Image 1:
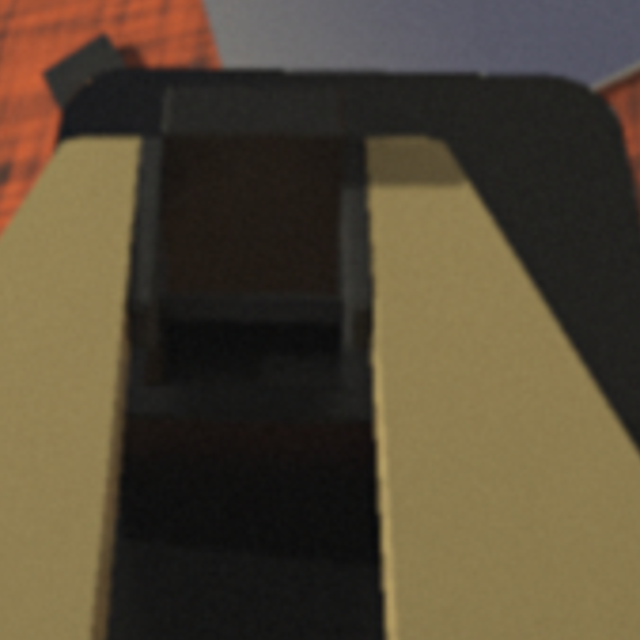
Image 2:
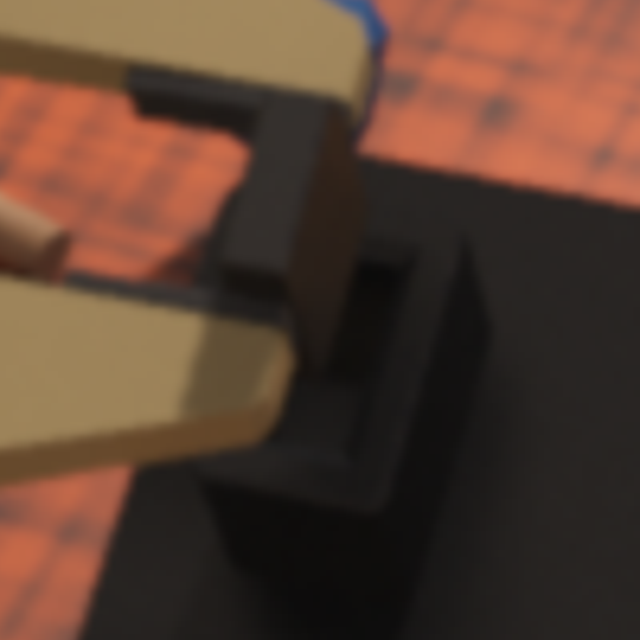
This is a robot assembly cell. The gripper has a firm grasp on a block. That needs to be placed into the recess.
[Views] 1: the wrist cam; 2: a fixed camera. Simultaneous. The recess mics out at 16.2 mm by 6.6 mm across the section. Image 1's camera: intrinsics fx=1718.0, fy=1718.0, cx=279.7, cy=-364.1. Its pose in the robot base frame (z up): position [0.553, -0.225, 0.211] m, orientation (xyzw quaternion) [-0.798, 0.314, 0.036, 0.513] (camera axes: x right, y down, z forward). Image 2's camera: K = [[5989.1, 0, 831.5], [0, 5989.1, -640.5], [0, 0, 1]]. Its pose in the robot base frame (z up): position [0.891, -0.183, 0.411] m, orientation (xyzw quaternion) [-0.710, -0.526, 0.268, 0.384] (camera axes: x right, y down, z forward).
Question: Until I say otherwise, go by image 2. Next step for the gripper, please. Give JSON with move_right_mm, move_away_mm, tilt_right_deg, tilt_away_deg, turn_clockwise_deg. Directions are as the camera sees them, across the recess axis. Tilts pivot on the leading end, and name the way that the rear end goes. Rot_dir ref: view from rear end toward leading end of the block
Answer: {"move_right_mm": -0.1, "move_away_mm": 0.0, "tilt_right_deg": 0, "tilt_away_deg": 1, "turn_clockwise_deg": 2}
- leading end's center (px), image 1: (251, 271)
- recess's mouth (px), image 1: (253, 342)
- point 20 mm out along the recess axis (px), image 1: (251, 192)
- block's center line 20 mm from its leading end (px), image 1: (253, 109)
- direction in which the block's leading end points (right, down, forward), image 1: [-0.02, 0.86, 0.51]
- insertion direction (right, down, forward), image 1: [0.00, 0.85, 0.52]
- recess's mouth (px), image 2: (329, 344)
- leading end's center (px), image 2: (313, 290)
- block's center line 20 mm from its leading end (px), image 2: (275, 176)
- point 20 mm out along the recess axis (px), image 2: (291, 230)
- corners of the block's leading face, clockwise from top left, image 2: (305, 197), (370, 208), (321, 385), (255, 373)
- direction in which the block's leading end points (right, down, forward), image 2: [0.07, 0.54, 0.84]
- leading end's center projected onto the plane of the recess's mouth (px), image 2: (331, 343)
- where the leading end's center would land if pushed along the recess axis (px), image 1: (252, 341)
